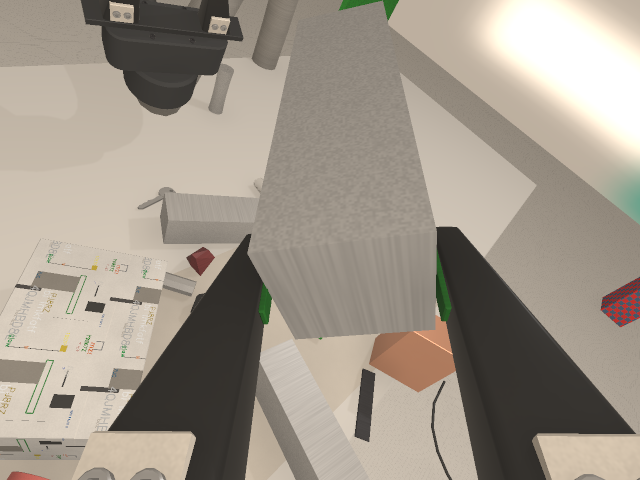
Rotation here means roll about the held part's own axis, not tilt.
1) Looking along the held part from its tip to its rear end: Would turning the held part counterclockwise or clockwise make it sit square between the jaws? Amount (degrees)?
8 degrees counterclockwise
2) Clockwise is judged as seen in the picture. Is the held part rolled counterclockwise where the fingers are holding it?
yes
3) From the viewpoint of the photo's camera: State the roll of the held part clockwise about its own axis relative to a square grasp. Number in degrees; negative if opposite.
-8
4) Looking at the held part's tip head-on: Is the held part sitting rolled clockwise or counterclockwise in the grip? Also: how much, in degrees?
8 degrees clockwise
